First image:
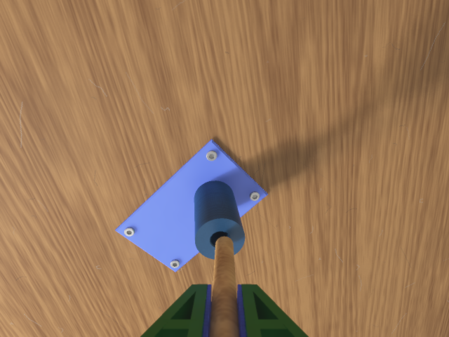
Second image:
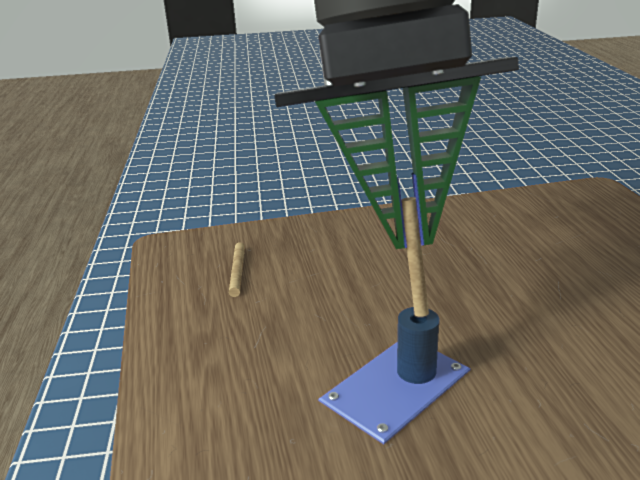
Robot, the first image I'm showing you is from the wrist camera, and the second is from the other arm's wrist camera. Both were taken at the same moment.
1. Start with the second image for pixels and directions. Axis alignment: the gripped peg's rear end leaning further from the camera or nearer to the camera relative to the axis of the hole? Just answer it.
further
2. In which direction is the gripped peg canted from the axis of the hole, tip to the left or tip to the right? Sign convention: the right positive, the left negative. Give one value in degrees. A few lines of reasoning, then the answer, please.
Tip at (421, 313)
50 mm back along its center line: (410, 219)
If it were straight, that would be at (425, 226)
The difference has a component of 15.2 px to the left
At about 2.1 px/mm, that's 15.2 / 2.1 = 7.2 mm
Its rear end leans asin(7.2 / 50) = 8° that way, so its tip points to the right
So: 8
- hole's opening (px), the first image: (220, 239)
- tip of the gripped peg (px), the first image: (224, 244)
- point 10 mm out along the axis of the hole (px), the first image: (222, 256)
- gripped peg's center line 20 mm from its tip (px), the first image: (224, 270)
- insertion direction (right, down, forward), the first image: [-0.11, -0.40, 0.91]
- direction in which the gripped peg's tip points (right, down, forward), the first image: [0.00, -0.17, 0.98]
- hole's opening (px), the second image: (418, 318)
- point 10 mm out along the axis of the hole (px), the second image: (419, 302)
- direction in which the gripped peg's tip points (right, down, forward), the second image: [0.15, 0.95, 0.26]
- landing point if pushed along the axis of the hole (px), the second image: (421, 318)
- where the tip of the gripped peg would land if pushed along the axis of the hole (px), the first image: (223, 239)
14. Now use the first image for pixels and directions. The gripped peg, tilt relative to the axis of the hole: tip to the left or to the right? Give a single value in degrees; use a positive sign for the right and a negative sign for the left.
4
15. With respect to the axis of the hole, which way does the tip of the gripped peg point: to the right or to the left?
right
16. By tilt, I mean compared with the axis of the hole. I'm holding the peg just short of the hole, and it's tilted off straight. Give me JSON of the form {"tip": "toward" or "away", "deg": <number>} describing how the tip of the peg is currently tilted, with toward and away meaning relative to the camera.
{"tip": "away", "deg": 14}
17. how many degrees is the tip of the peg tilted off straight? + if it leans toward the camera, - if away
-14°
